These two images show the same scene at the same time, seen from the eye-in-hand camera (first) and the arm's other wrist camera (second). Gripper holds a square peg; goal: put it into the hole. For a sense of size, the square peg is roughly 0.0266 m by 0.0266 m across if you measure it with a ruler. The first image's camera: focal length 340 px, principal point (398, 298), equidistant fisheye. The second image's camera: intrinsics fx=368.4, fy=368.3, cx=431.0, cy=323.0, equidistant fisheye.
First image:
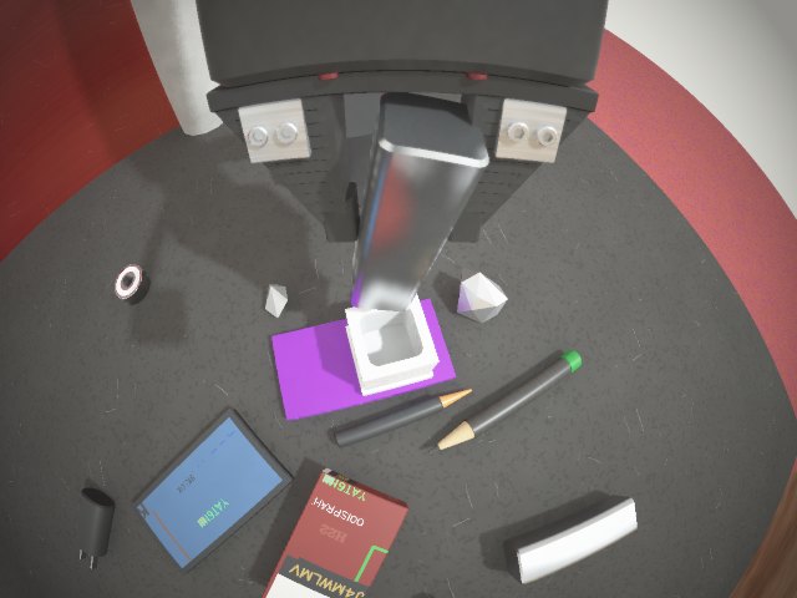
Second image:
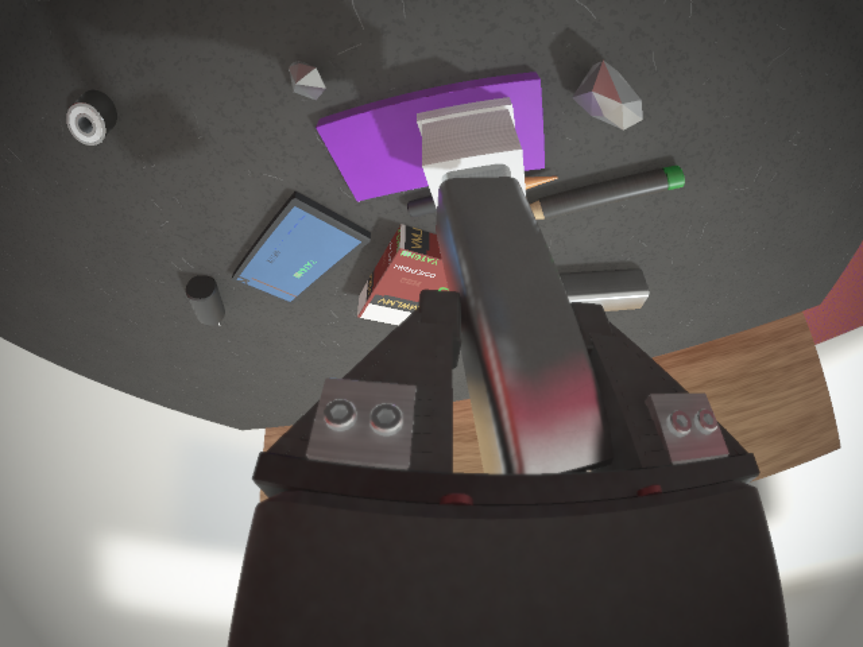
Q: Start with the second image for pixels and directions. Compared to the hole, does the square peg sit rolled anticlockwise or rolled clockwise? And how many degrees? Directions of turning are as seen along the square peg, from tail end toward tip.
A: 16° clockwise
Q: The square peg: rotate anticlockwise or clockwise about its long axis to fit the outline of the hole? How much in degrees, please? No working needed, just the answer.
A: 16° anticlockwise
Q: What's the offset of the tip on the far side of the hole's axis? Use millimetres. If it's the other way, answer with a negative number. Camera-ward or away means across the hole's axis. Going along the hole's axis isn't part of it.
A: -17.1
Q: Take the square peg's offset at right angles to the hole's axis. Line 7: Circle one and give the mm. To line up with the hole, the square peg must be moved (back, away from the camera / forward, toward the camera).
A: Back, away from the camera, 17.1 mm
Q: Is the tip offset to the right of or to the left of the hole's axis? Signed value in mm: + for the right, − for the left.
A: -2.1
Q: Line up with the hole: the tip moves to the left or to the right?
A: Right
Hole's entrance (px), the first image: (391, 335)
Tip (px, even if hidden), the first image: (380, 283)
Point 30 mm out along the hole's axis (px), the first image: (394, 313)
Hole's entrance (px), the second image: (479, 192)
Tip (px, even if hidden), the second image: (475, 205)
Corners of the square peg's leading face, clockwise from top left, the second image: (442, 179), (516, 177), (502, 228), (438, 232)
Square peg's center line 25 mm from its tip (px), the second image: (493, 262)
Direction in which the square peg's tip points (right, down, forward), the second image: [-0.15, -0.87, 0.48]
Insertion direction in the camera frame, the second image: [-0.02, -0.89, 0.46]
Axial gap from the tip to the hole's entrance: 24.7 mm
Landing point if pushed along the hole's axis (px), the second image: (469, 161)
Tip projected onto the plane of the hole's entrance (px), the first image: (379, 304)
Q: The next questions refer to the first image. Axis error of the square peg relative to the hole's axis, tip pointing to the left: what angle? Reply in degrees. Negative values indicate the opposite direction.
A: 7
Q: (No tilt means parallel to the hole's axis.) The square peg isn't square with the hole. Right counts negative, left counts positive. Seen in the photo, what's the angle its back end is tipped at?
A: -7°
